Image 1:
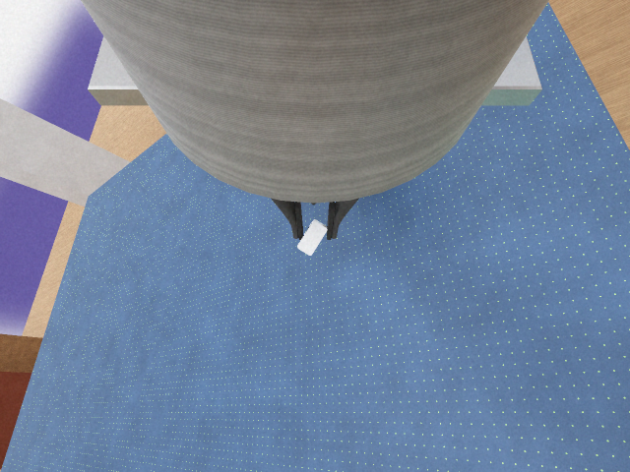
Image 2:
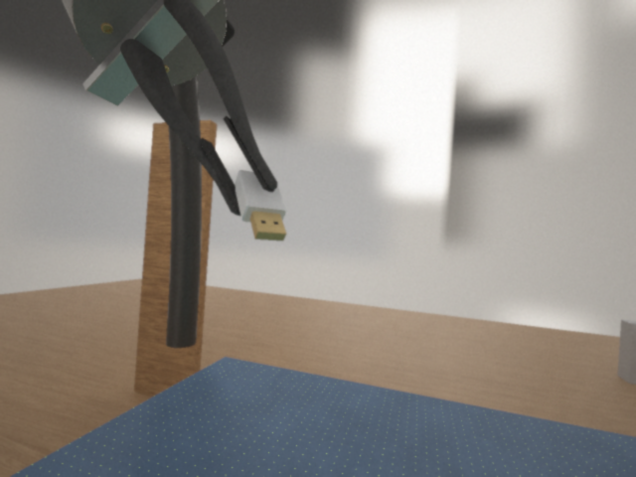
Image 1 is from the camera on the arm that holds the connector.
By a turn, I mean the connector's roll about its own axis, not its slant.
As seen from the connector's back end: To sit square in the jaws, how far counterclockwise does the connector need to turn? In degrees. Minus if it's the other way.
32
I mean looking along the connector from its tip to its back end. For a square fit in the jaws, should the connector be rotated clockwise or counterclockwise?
clockwise
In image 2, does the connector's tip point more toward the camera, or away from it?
toward
